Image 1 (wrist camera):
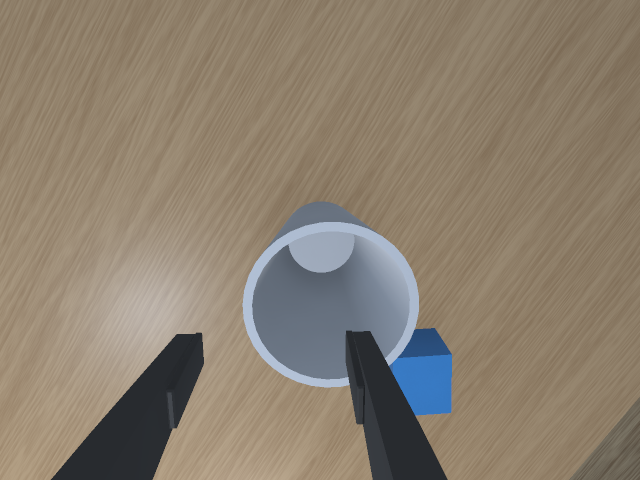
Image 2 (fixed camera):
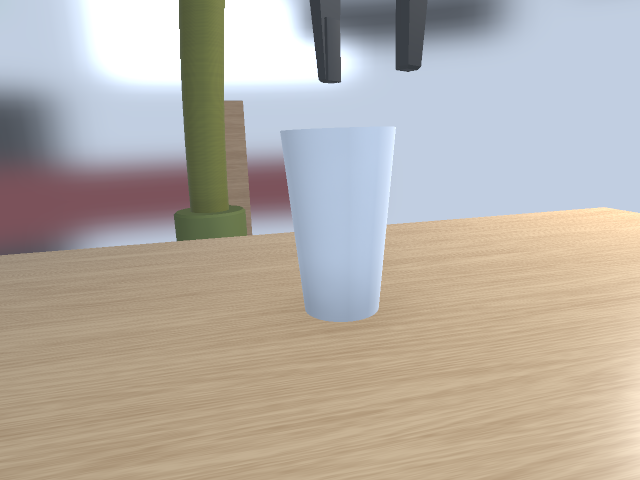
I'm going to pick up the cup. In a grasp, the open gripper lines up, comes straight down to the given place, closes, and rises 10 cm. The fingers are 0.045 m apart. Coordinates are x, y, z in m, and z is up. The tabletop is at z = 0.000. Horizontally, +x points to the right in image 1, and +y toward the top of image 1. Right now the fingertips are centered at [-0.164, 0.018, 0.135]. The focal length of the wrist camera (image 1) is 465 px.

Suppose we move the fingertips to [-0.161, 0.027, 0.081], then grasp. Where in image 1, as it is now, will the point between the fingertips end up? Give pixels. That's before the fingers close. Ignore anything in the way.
[288, 267]

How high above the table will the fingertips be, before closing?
0.081 m

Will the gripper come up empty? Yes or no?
No

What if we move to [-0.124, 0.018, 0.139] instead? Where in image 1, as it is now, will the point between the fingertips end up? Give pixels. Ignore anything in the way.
[401, 352]

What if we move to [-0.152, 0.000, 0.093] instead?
[311, 338]

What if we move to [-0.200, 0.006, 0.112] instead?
[181, 348]

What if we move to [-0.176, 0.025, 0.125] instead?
[238, 312]

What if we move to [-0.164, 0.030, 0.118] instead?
[276, 292]

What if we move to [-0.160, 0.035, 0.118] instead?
[289, 278]

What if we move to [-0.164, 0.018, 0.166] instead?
[267, 403]

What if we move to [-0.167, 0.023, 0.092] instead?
[272, 284]
